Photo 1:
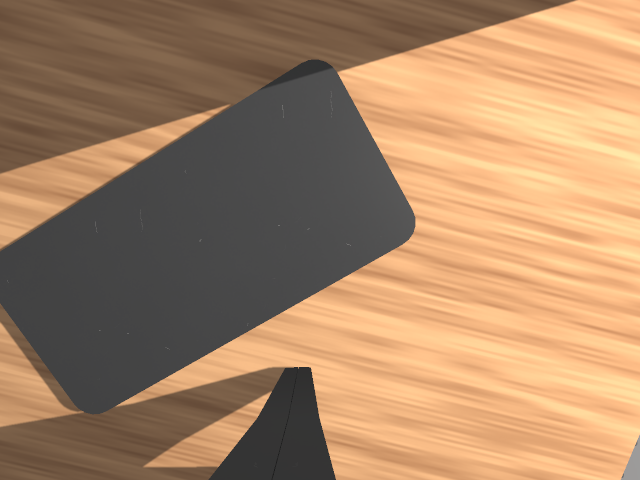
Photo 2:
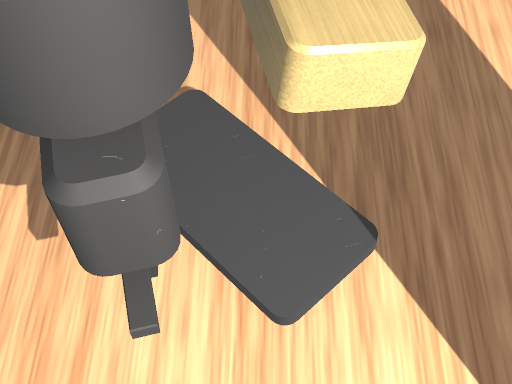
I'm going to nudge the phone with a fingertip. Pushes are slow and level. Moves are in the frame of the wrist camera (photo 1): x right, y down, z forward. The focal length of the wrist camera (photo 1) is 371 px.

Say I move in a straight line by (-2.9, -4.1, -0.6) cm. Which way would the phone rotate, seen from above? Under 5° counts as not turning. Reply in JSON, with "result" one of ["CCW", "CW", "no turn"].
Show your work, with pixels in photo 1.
The push goes from (298, 371) to (213, 260).
In photo 1, it goes mostly up.
The center of mass is at (200, 248).
The push's line passes through the center of mass.
Pushing up, through the center of mass, slides it with almost no turn.
Answer: {"result": "no turn"}

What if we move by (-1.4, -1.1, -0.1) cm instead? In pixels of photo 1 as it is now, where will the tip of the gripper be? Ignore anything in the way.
(260, 341)
